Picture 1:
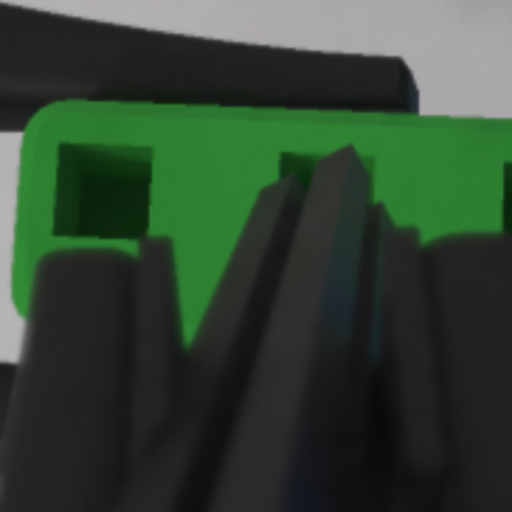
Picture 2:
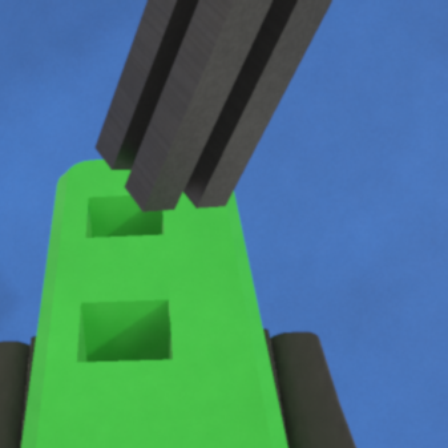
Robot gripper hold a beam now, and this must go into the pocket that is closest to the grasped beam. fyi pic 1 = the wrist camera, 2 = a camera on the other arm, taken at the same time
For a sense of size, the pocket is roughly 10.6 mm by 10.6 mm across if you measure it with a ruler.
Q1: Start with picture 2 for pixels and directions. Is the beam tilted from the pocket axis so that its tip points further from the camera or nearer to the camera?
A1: Further
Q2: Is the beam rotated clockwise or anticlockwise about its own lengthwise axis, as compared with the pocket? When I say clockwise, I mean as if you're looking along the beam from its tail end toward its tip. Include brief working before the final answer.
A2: Across its tip, its midline runs from (117, 178) to (199, 175)
Matched to the pocket, that would run from (111, 162) to (207, 190)
So it's rolled about 30° anticlockwise
Answer: Anticlockwise
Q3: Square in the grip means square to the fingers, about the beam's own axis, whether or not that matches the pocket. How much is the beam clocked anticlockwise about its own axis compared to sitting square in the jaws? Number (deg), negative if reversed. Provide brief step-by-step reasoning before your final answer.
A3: Across its tip, its midline runs from (117, 178) to (199, 175)
Square in the fingers, that would run from (111, 164) to (206, 188)
So it's rolled about 26° anticlockwise
Answer: 26
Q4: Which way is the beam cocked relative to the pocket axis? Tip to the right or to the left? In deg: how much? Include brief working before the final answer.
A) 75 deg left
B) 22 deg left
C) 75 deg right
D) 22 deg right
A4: Tip at (159, 177)
10 mm back along its center line: (199, 86)
If it were straight, that would be at (158, 79)
The difference has a component of 40.9 px to the right
At about 11.15 px/mm, that's 40.9 / 11.15 = 3.7 mm
Its tail end leans asin(3.7 / 10) = 22° that way, so its tip points to the left
Answer: B
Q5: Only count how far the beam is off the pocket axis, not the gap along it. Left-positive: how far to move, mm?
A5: 4.4 mm
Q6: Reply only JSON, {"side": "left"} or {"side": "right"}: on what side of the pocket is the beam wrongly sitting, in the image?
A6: {"side": "right"}
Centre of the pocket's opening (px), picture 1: (325, 201)
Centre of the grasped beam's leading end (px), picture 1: (329, 211)
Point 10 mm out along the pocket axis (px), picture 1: (327, 184)
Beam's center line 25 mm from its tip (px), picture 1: (315, 273)
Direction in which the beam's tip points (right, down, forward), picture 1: [0.12, -0.22, 0.97]
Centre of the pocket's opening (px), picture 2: (124, 329)
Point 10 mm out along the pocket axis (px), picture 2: (120, 258)
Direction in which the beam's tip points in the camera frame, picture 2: [-0.30, 0.69, 0.66]
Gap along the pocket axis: 19.5 mm
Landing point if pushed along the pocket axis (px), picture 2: (162, 327)
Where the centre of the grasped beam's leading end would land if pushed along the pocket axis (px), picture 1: (325, 240)
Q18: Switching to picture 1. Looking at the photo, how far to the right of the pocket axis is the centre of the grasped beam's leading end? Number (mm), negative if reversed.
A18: -0.1
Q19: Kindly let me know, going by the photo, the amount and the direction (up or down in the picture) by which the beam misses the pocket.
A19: Down, 4.4 mm
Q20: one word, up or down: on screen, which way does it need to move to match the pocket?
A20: up
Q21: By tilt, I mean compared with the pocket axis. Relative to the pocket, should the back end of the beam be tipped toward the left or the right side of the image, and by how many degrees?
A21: Toward the right side, 4 degrees
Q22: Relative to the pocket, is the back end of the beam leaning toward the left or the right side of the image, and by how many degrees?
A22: Toward the left side, 4 degrees
